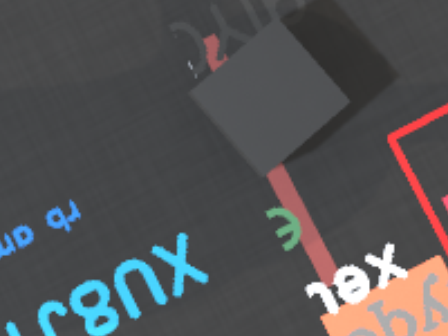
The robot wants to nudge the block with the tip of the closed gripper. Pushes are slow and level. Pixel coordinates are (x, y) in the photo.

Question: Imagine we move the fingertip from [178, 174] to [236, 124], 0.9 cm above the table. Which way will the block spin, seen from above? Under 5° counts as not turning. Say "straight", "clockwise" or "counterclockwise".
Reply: straight
